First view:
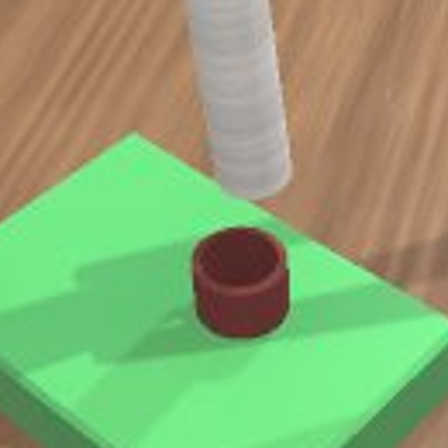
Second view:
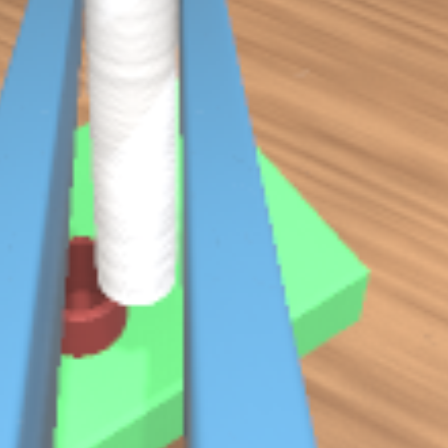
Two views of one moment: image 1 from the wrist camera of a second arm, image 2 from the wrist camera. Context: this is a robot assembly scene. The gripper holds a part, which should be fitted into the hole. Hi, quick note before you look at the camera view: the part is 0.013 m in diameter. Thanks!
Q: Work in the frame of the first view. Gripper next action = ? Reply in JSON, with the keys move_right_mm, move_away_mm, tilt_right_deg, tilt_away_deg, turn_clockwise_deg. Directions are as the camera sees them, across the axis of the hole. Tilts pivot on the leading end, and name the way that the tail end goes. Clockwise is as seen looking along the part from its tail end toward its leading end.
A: {"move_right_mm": -3.5, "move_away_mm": -10.8, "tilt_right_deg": 4, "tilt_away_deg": 2, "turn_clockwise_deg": 0}
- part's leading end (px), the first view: [254, 173]
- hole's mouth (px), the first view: [239, 258]
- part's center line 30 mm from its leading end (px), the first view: [232, 38]
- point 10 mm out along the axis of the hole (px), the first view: [236, 216]
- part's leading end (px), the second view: [136, 272]
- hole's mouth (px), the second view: [79, 276]
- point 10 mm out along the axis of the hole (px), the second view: [77, 241]
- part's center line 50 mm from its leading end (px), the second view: [132, 42]
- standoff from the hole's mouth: 10 mm
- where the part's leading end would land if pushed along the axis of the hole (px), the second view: [136, 305]
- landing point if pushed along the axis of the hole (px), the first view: [256, 213]
